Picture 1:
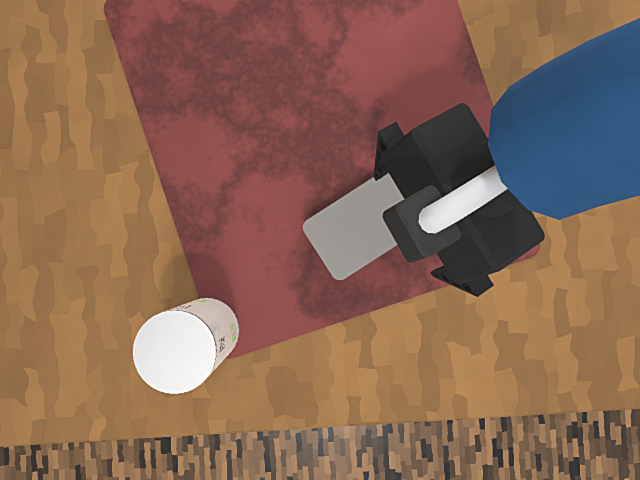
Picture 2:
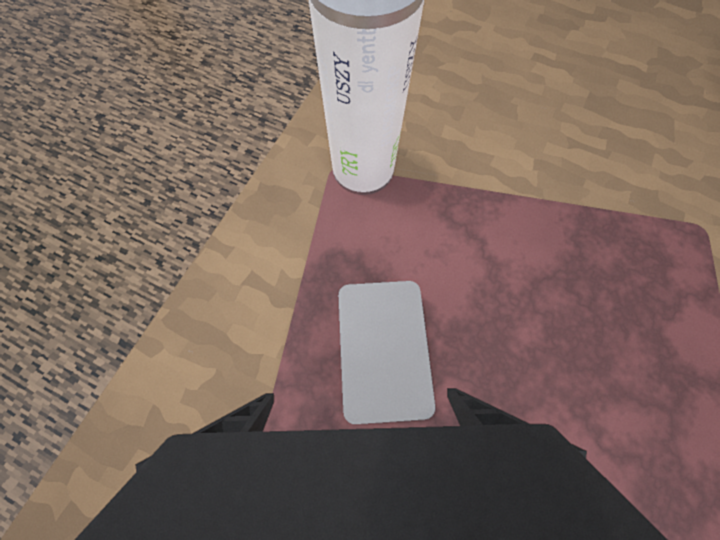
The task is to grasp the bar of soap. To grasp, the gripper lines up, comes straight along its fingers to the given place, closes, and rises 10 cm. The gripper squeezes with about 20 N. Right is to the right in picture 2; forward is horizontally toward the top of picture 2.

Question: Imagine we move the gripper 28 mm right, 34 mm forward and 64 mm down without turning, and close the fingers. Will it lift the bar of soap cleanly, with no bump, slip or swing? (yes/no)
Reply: no
